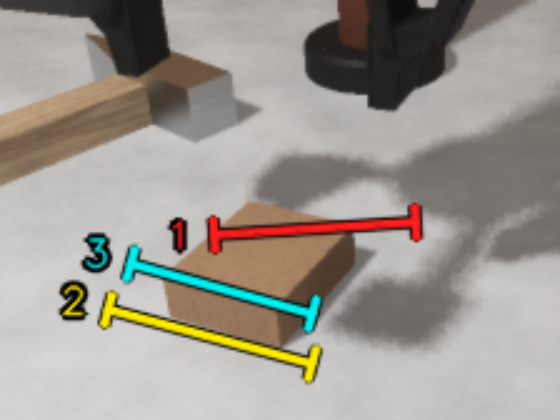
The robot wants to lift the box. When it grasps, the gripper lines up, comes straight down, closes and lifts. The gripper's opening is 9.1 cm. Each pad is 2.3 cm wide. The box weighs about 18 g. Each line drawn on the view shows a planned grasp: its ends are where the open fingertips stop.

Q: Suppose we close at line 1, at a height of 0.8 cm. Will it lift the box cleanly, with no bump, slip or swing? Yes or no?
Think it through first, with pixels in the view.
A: Open fingertips: (214, 234) and (415, 222)
Way in: clear.
The fingers overlap it by 1.2 cm from their tips.
They meet a corner or a slope.
That's too steep for friction to hold.
Answer: No
